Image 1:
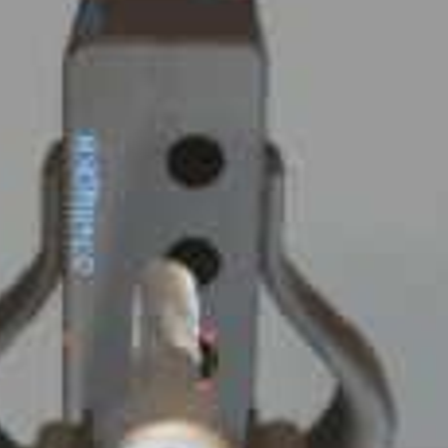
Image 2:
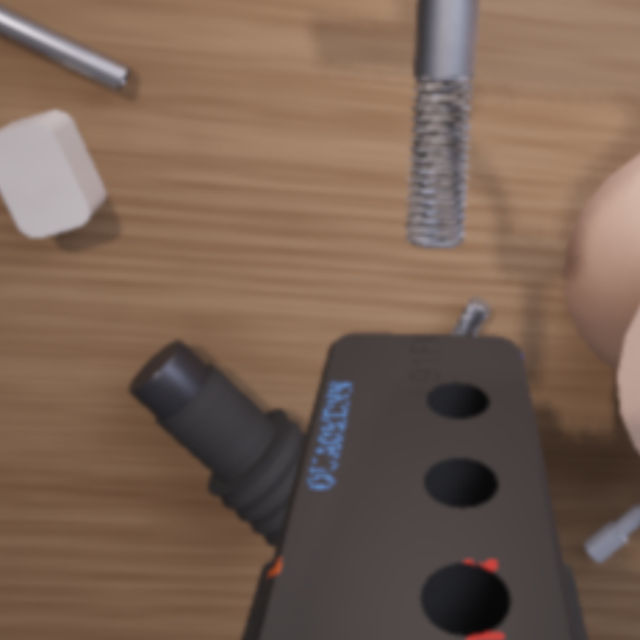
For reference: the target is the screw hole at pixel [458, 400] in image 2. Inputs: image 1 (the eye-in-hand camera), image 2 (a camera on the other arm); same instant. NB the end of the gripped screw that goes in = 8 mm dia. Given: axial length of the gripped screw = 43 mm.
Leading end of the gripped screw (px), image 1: (164, 287)
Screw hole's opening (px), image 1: (195, 161)
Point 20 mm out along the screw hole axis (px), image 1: (197, 229)
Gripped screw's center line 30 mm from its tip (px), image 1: (167, 420)
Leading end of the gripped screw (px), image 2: (434, 240)
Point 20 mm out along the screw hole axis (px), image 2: (463, 273)
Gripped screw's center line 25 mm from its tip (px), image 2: (445, 46)
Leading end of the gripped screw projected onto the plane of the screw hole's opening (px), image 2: (428, 419)
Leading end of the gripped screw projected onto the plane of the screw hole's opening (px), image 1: (167, 189)
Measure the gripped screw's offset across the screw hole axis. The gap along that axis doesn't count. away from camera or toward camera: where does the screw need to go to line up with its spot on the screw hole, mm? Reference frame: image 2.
away from camera, 4.8 mm
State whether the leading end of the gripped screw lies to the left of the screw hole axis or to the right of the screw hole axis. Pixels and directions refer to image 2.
Left
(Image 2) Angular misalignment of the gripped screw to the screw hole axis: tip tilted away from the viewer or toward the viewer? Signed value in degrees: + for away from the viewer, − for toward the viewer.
-6
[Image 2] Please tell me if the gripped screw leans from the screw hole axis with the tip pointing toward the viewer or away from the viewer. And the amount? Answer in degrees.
Toward, 6°
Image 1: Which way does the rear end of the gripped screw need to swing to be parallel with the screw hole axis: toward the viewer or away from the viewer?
Away
